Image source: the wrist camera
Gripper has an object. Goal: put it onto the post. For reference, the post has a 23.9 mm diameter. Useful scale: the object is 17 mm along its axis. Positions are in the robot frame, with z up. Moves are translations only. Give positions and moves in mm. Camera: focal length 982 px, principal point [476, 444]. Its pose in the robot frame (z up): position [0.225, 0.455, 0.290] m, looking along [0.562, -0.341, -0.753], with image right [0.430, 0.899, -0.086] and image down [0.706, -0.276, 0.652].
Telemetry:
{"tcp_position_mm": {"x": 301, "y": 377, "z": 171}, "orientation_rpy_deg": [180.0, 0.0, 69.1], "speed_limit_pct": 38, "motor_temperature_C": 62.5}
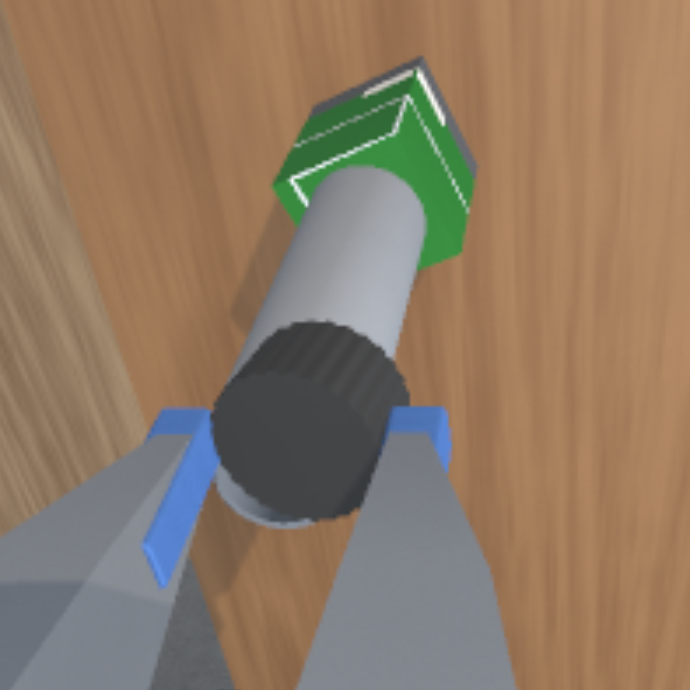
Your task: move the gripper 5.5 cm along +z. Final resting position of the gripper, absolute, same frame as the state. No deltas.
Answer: {"x": 301, "y": 377, "z": 226}
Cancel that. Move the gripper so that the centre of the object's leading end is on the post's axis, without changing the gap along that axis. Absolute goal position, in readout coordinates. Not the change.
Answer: {"x": 320, "y": 351, "z": 171}
